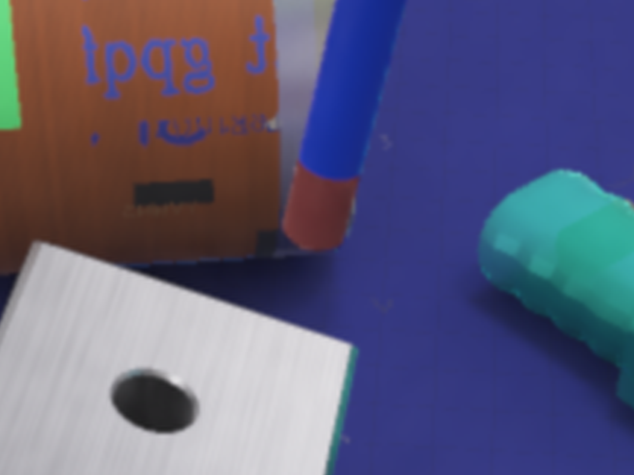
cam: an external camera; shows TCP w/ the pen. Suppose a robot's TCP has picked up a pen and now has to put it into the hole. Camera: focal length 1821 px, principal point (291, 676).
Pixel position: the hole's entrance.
(154, 400)

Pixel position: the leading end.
(311, 238)

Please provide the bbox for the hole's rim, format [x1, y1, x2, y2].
[114, 371, 194, 430]

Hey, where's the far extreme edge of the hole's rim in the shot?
(164, 374)

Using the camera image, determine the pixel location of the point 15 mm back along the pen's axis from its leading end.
(340, 120)

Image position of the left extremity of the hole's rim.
(115, 386)

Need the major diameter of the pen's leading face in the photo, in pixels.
45

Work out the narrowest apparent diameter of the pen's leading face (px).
25

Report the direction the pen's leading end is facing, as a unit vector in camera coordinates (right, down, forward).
[-0.20, 0.67, 0.71]

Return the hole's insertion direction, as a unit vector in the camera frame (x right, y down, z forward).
[-0.28, 0.59, 0.76]

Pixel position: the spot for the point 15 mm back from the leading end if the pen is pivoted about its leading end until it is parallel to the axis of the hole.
(351, 129)

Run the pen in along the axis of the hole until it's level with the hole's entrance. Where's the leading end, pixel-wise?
(251, 403)

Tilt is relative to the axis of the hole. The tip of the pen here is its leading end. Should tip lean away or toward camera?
away

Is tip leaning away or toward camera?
toward

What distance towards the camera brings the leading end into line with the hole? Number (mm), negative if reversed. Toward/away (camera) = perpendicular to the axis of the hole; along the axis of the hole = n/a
5.3

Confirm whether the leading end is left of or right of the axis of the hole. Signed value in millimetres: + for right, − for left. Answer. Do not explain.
11.3

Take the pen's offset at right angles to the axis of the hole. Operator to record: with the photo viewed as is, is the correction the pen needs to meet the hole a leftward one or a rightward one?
Leftward

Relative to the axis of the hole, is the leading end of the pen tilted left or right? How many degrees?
5.2° right
